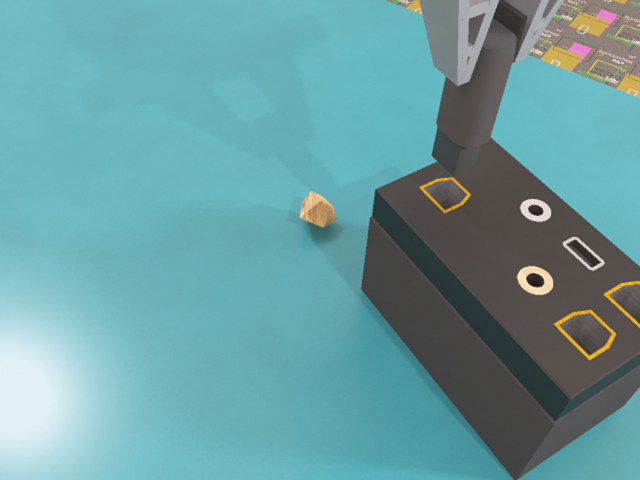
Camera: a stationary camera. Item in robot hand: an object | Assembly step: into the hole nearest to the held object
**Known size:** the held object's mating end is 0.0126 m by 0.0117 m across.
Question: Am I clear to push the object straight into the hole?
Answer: Yes. It's lined up and straight, so guide it straight in.
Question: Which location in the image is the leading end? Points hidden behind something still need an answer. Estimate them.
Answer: [455, 160]
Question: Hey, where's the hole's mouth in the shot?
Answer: [446, 193]
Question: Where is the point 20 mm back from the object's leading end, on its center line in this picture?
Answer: [466, 116]
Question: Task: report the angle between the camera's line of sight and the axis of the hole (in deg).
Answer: 45
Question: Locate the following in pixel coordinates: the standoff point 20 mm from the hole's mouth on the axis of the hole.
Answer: [456, 153]
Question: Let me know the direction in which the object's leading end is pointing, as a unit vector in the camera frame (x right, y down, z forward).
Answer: [-0.02, 0.63, 0.77]
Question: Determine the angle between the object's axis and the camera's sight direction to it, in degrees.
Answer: 48
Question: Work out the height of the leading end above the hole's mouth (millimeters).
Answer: 17
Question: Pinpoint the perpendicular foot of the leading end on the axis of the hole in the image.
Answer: [454, 160]
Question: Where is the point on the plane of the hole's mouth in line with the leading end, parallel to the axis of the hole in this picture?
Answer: [447, 193]
